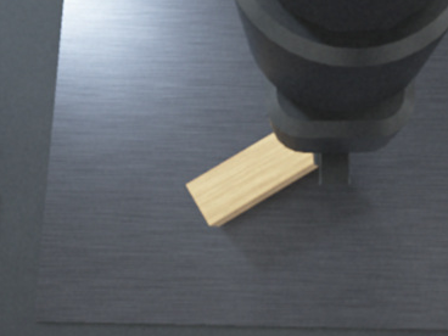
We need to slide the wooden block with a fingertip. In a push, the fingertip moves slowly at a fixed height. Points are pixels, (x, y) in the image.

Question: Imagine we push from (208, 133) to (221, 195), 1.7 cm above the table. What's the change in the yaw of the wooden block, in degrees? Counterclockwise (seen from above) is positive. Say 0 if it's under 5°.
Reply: 29
